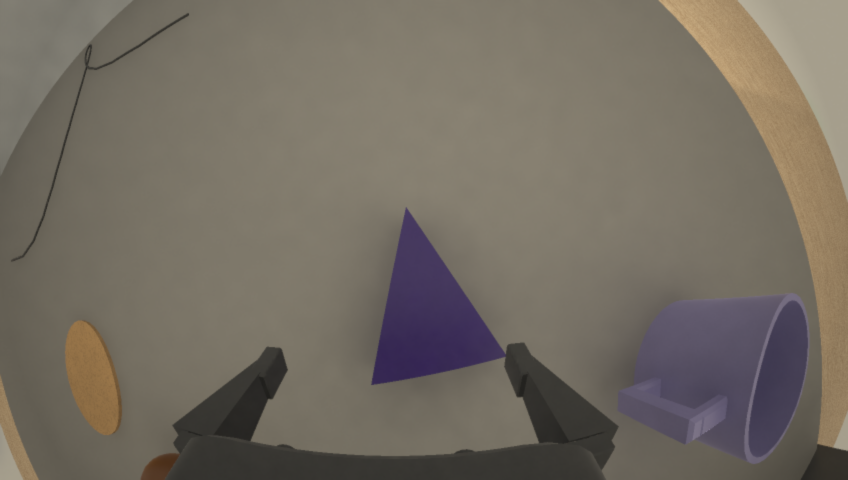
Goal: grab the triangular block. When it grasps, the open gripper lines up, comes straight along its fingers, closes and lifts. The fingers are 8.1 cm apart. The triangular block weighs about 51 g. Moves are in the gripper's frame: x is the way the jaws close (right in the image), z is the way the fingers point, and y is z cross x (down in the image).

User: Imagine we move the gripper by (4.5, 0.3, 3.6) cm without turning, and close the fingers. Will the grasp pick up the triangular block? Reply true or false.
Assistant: false

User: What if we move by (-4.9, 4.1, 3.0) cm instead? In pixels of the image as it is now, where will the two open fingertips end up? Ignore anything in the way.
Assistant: (242, 379) and (384, 389)

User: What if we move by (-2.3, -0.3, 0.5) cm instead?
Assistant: (238, 342) and (440, 347)

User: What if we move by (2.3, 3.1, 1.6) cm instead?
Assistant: (360, 395) and (535, 383)

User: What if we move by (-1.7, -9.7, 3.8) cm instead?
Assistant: (256, 105) and (444, 89)
